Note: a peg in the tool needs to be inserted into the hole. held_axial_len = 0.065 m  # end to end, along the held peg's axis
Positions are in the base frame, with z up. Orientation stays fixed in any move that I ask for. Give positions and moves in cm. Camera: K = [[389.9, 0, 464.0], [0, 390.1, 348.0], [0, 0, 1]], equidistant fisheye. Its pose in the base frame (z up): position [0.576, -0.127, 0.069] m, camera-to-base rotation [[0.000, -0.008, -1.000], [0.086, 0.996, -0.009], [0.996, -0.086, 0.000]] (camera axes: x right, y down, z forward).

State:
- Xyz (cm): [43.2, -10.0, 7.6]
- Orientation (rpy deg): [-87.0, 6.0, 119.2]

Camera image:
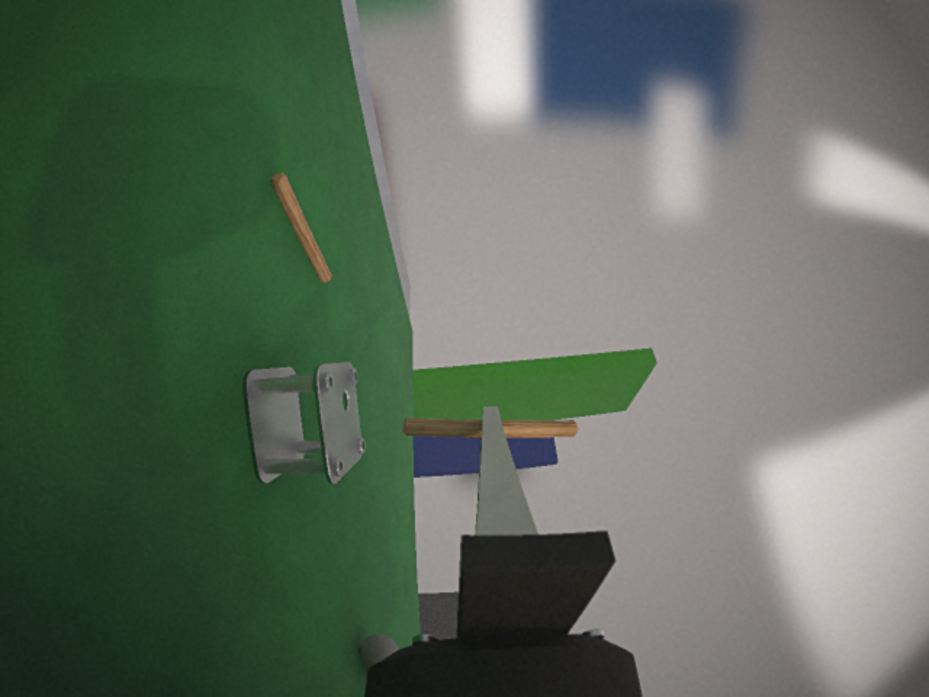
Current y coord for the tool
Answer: -10.0 cm
